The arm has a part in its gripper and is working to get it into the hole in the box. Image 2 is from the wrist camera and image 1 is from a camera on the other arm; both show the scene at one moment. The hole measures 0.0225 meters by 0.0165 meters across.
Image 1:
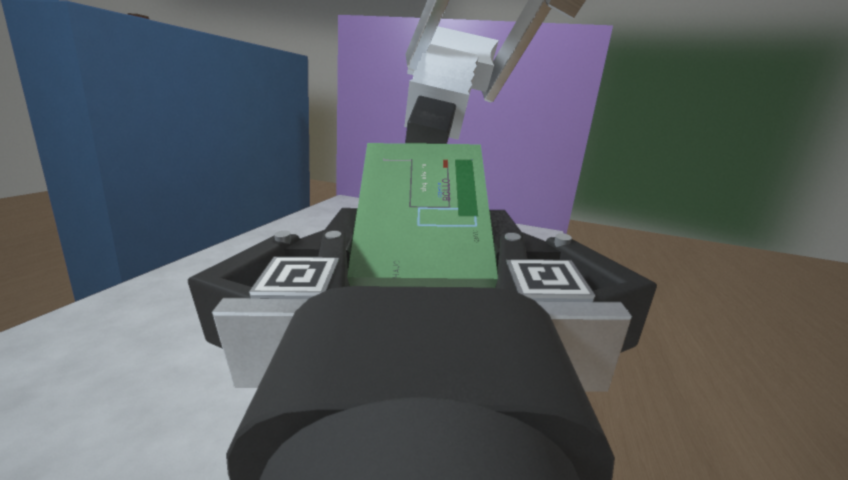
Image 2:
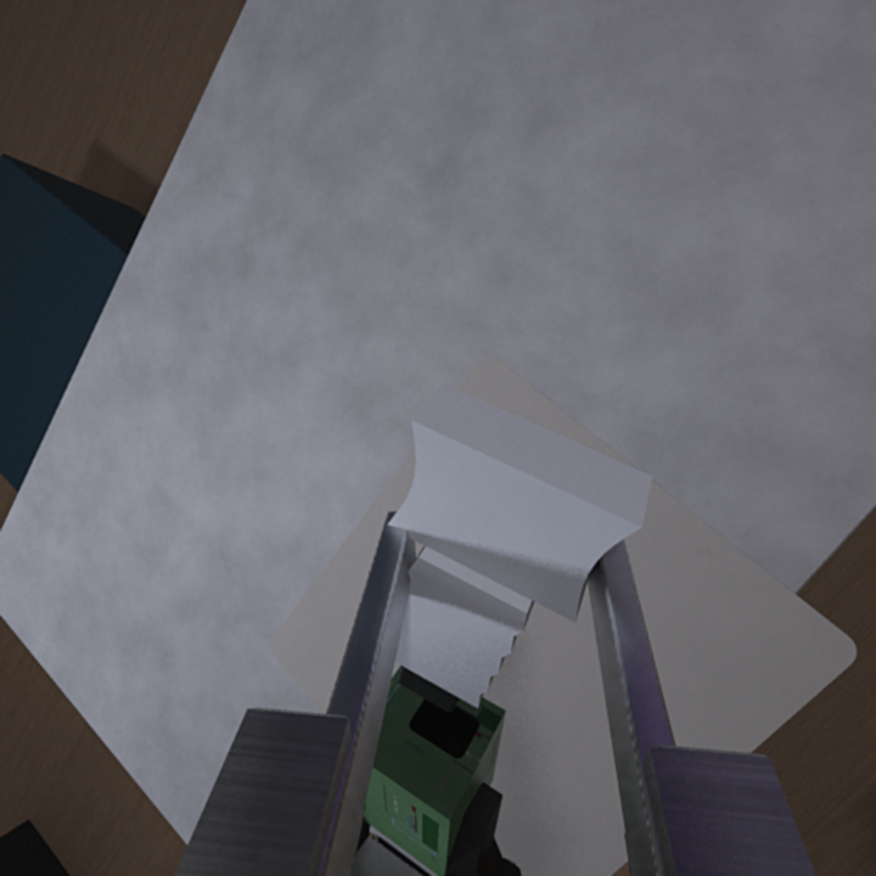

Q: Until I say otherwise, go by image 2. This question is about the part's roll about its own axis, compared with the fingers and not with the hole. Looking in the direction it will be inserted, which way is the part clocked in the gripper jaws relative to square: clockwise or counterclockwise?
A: Clockwise

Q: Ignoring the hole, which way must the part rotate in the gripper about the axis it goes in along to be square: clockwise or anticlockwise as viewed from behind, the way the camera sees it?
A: anticlockwise

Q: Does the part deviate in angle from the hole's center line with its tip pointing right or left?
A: left

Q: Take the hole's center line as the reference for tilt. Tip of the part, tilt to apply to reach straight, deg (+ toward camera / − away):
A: 3°

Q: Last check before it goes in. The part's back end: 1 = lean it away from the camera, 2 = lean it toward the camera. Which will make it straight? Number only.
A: 1

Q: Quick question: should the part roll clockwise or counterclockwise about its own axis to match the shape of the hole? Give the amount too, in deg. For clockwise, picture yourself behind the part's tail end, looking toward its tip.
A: 7° clockwise

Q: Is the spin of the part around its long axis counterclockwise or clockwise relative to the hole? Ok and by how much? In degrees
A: 7° counterclockwise

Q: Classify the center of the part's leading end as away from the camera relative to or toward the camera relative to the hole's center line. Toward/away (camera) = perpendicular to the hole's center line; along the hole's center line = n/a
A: toward

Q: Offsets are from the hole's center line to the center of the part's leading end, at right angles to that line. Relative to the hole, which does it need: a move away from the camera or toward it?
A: away

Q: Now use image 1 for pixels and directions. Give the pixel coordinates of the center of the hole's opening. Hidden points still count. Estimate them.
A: [434, 190]

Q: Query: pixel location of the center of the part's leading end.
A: [426, 138]

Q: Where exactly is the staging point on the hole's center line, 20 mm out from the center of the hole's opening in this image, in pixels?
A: [434, 159]

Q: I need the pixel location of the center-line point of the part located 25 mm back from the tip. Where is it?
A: [435, 110]

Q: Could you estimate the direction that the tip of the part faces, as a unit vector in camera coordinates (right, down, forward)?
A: [-0.20, 0.75, -0.63]

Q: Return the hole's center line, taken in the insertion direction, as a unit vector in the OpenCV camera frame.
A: [-0.01, 0.79, -0.61]

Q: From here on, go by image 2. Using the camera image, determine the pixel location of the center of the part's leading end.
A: [432, 679]

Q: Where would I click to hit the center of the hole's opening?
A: [444, 723]

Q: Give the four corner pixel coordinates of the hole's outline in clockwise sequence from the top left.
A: [430, 689], [482, 720], [460, 762], [406, 727]

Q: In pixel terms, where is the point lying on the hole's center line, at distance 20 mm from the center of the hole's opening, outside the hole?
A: [446, 695]

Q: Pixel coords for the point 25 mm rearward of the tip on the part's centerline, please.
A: [449, 640]

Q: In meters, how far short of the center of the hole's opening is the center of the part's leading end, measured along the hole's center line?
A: 0.031 m

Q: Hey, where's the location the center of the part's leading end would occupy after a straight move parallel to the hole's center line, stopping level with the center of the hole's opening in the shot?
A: [430, 726]

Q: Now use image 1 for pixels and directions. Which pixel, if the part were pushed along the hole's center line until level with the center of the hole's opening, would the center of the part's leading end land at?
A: [425, 185]
